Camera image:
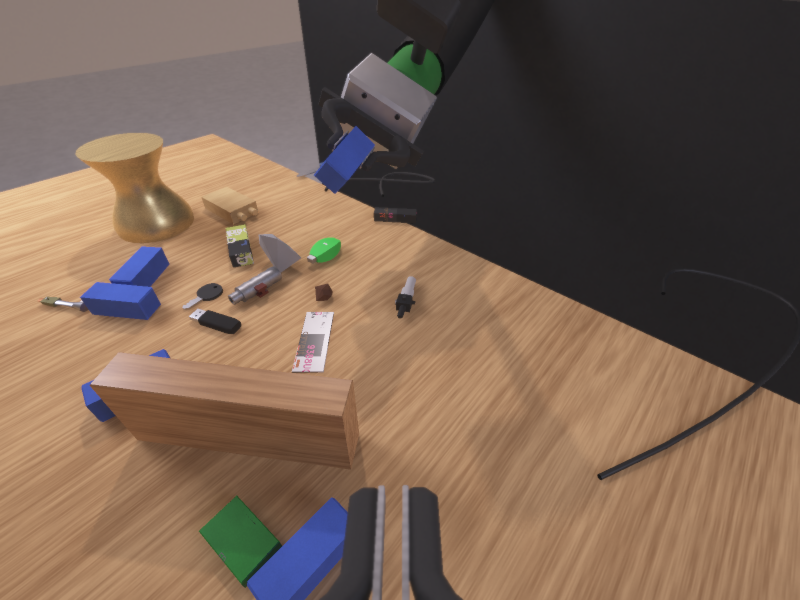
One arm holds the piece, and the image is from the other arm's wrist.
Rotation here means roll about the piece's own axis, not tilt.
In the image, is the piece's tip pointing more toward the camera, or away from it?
Toward
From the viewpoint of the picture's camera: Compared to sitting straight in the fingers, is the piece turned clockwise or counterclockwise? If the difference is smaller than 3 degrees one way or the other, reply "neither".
Clockwise
